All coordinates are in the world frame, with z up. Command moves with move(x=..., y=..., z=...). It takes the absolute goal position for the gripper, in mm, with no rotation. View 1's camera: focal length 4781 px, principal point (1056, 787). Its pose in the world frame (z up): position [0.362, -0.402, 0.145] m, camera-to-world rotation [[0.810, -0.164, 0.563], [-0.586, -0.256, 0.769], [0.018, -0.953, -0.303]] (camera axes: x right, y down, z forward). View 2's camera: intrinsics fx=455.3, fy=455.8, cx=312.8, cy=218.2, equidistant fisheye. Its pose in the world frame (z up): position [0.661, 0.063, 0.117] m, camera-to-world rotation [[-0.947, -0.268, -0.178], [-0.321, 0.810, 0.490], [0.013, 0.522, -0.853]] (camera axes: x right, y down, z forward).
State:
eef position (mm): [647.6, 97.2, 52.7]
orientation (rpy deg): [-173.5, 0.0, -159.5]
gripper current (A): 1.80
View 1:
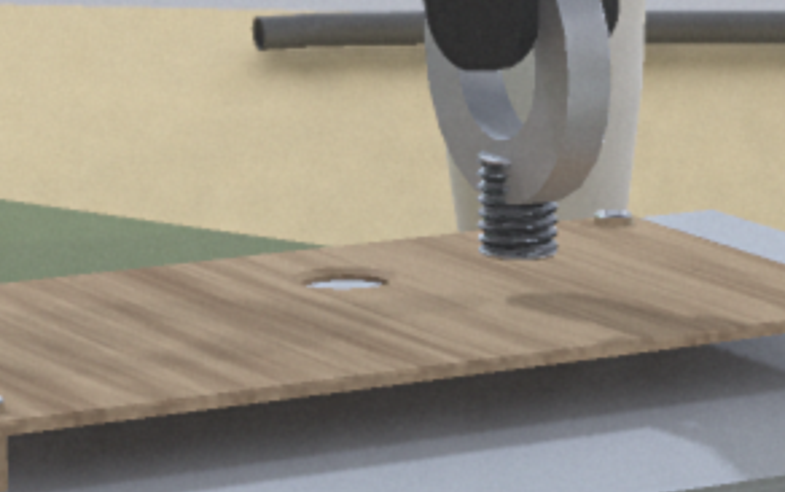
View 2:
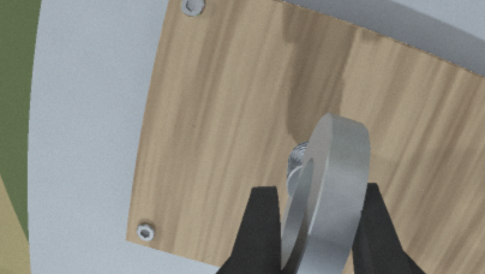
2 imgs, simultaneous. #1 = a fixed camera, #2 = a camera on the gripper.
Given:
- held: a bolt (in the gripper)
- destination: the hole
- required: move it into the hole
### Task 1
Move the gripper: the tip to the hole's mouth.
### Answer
move(x=634.3, y=117.1, z=47.6)

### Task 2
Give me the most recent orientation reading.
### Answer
[-173.5, 0.0, -159.5]
